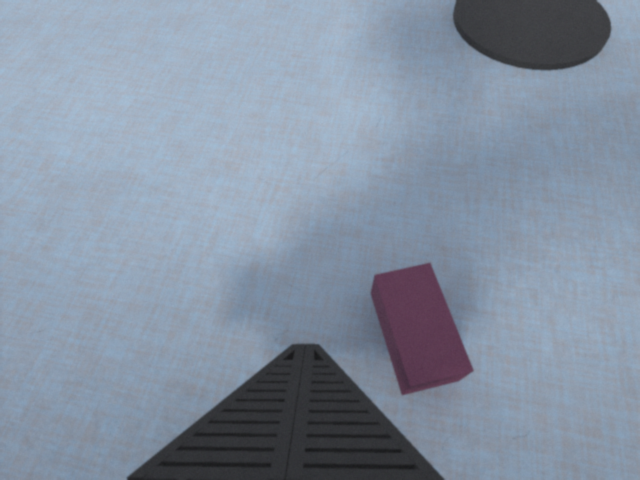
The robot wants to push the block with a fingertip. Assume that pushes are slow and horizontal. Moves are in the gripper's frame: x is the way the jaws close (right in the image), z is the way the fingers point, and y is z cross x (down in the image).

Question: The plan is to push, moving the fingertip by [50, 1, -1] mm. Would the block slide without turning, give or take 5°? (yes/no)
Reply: no

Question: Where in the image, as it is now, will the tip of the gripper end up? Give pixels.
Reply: [456, 360]

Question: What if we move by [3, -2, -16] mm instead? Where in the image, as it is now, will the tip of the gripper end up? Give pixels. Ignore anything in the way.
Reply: [314, 376]

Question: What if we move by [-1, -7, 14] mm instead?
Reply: [303, 319]

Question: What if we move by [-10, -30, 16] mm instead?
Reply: [277, 256]
